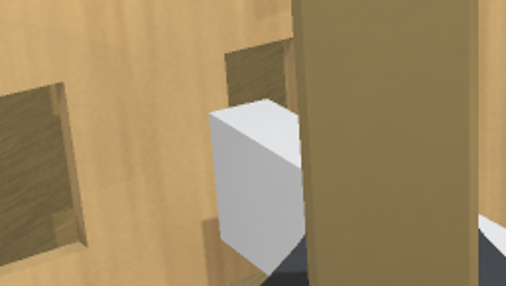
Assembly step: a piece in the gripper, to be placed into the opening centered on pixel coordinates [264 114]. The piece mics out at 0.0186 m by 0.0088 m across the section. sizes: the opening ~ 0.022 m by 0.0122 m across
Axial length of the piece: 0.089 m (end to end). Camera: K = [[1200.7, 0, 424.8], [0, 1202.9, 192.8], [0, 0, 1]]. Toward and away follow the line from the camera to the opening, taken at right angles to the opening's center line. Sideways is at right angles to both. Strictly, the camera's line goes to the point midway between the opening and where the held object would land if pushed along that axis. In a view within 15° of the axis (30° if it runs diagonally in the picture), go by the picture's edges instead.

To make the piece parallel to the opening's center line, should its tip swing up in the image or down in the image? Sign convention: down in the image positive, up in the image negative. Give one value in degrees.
+3
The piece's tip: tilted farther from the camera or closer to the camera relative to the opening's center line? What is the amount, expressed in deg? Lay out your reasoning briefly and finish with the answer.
If it were straight, the piece would be seen about 37° from end-on
It's seen about 34° from end-on
Its back end leans 37 - 34 = 3° closer to the camera, so its tip points farther from the camera
=> farther, 3°
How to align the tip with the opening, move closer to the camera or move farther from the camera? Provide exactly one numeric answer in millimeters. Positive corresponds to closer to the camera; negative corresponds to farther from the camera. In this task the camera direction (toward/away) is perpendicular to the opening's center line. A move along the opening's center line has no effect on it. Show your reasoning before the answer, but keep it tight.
Tip at [243, 169], opening at [264, 114]
Gap along the axis ≈ 15.3 mm
Pushed straight in, it lands at [187, 139]
Its miss has a component of 58.4 px closer to the camera
Scale that way ≈ 5.52 px/mm
Offset = 58.4 / 5.52 = 10.6 mm
=> -10.6
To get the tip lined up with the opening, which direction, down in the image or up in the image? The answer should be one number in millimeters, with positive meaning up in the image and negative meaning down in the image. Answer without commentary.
+8.4
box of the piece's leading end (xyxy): [208, 98, 276, 238]
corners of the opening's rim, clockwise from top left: [224, 53], [293, 37], [301, 170], [236, 191]
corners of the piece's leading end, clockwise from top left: [208, 112], [267, 98], [276, 221], [220, 238]
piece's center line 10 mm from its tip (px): [279, 192]
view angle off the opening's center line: 37°
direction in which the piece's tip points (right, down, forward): [-0.59, -0.32, 0.74]
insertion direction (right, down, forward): [-0.65, -0.30, 0.70]
